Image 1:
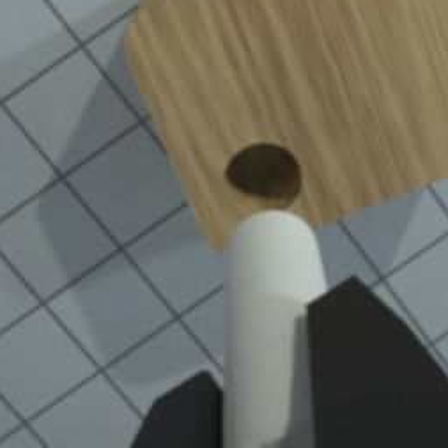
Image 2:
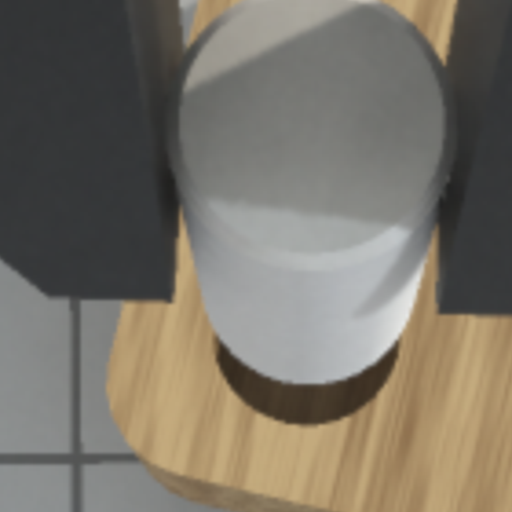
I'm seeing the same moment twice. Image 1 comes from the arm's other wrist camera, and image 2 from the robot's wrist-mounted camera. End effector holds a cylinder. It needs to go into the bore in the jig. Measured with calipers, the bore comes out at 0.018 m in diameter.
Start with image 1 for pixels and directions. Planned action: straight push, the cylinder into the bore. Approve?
Yes. It's lined up and straight, so slide it straight in.

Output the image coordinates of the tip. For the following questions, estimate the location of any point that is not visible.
(271, 251)

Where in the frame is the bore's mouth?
(263, 180)

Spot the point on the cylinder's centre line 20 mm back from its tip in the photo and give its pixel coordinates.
(279, 327)

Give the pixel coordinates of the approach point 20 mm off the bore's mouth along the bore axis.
(269, 231)

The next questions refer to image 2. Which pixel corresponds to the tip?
(308, 279)

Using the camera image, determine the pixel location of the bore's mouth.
(306, 331)

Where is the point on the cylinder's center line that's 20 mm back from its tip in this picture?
(309, 225)

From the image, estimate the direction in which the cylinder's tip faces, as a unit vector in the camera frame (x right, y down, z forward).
[-0.02, 0.08, 1.00]

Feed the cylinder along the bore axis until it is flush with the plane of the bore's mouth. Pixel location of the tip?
(306, 331)

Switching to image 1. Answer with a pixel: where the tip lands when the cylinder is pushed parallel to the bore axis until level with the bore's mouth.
(263, 180)
